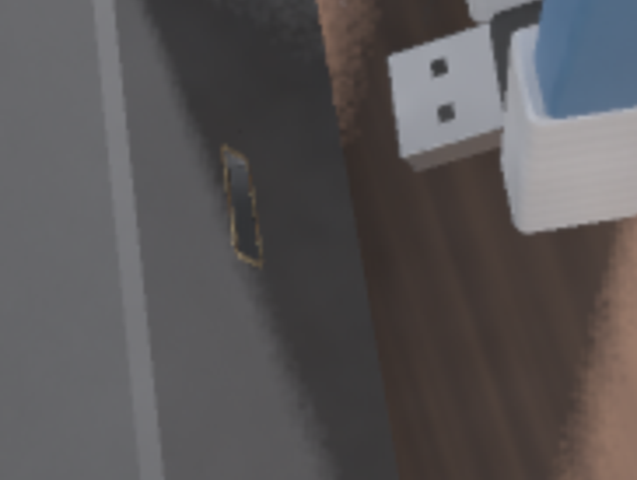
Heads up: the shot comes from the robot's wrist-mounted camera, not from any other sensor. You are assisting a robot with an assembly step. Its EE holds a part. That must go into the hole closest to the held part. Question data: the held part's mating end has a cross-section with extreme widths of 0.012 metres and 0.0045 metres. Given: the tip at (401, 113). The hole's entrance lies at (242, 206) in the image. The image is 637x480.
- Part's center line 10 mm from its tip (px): (489, 86)
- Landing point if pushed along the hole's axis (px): (224, 177)
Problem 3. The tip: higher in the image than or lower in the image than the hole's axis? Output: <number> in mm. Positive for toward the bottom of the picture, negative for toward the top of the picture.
-3.7
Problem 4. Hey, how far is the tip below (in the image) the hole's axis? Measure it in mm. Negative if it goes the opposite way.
-3.7
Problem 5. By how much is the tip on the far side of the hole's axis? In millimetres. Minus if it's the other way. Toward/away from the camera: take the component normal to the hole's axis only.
-1.6
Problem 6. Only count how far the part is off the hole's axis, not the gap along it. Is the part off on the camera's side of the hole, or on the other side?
the camera's side
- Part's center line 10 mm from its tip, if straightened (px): (488, 82)
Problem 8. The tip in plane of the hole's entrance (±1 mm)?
No
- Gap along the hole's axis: 21.8 mm
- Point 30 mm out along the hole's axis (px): (488, 120)
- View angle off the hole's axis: 64.1 deg
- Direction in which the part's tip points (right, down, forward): [-0.91, 0.27, 0.31]
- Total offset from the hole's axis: 4.0 mm
